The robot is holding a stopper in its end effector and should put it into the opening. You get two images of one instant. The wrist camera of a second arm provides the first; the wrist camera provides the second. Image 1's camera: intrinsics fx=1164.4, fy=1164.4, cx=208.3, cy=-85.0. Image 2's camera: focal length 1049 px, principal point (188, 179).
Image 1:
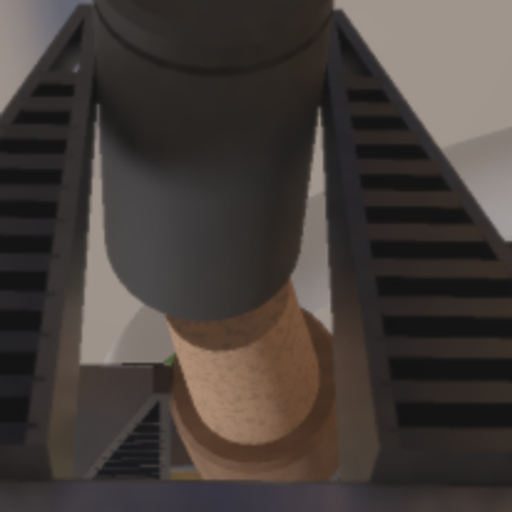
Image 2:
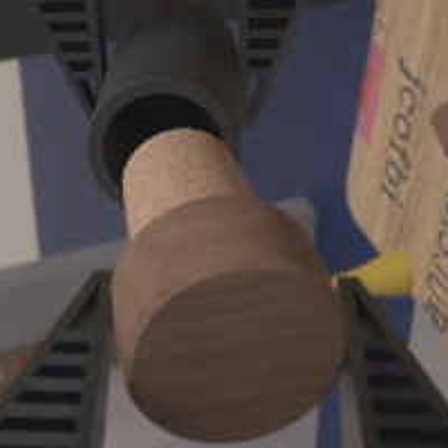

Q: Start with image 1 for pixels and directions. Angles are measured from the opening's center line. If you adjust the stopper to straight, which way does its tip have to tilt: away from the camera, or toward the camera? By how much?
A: Away from the camera, 5 degrees
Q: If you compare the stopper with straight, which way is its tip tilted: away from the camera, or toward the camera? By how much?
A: Toward the camera, 5 degrees
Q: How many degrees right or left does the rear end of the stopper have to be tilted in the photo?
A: 11° left.
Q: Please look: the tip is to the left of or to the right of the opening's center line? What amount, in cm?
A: Right, 0.3 cm
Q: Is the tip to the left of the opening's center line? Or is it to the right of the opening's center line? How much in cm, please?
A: Right, 0.3 cm
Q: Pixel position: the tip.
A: (225, 288)
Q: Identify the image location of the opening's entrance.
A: (202, 233)
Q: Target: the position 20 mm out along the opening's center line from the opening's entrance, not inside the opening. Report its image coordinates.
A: (199, 317)
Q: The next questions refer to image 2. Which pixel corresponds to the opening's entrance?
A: (163, 150)
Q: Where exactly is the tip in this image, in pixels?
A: (180, 181)
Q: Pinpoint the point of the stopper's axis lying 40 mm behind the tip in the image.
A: (231, 336)
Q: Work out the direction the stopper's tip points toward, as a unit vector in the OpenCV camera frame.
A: [-0.16, -0.47, 0.87]
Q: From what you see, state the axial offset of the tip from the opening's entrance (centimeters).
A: 1.2 cm
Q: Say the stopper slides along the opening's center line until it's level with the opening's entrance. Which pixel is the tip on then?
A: (183, 149)
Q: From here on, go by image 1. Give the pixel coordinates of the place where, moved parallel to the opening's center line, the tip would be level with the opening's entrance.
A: (228, 235)
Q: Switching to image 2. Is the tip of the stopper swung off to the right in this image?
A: No.
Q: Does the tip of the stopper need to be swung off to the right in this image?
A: Yes.
